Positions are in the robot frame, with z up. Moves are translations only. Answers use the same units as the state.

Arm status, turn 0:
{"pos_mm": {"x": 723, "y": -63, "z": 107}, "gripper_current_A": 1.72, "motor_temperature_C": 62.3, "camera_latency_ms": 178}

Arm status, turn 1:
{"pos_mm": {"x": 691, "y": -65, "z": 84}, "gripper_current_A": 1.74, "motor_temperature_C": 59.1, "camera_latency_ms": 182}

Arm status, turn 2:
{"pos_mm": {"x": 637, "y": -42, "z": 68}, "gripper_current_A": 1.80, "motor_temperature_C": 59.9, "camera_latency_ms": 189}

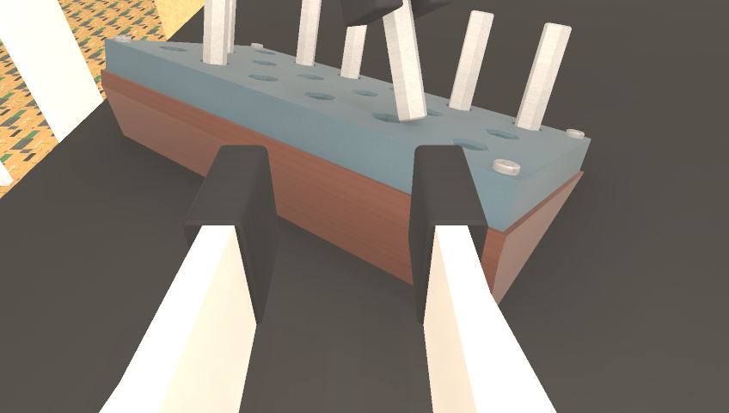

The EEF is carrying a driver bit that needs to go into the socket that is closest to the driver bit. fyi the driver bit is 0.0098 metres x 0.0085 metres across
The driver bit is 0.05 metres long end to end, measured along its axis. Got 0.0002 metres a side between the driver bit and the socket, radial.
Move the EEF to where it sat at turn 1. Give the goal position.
{"x": 691, "y": -65, "z": 84}

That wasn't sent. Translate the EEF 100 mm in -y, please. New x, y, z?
{"x": 637, "y": -142, "z": 68}
